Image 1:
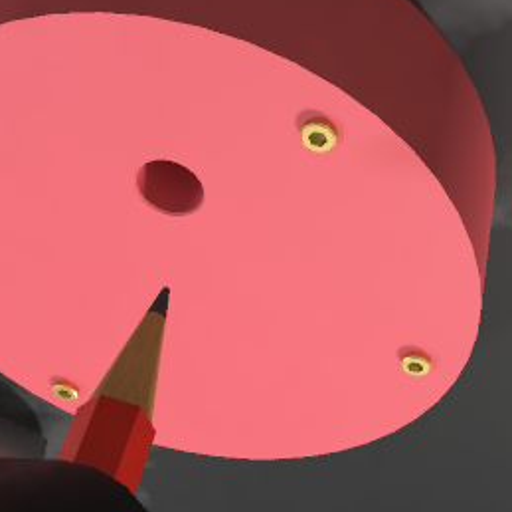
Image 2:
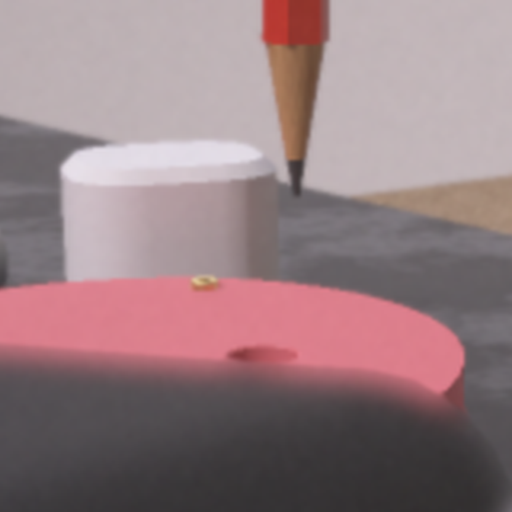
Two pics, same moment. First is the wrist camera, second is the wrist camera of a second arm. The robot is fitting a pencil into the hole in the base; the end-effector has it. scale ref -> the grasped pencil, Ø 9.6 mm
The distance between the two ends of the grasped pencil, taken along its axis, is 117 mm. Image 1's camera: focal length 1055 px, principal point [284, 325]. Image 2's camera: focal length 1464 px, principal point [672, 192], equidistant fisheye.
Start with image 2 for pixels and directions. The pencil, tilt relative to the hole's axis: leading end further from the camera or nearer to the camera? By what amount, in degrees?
0°
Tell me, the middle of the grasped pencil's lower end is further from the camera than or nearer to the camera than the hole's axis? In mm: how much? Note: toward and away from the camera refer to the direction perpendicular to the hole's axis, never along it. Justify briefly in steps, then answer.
Image 2: leading end at [296, 196], hole at [262, 354]
Image 1: leading end at [166, 289], hole at [168, 188]
Let g be the gap along the axis, d the offset away from image 2's camera, and s the offset to the right in image 2
s ≈ 5.5 mm
In image 2 it looks 21.5 mm out along the axis: 0.96 g + 0.27 d = 21.5
In image 1 it looks 4.6 mm across the axis (right is positive): -0.93 d - 0.37 s = 4.6
Solving: g = 24.4 mm, d = -7.1 mm
Answer: nearer, 7.1 mm
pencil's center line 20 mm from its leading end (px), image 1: [119, 412]
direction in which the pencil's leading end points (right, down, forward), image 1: [0.20, -0.75, 0.63]
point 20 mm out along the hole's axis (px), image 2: [258, 218]
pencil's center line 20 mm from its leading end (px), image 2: [295, 49]
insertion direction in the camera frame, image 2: [-0.03, 0.99, 0.17]
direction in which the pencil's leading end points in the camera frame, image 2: [-0.03, 0.99, 0.16]
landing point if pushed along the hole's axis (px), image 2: [301, 367]
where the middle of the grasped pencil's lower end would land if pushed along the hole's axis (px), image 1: [212, 166]
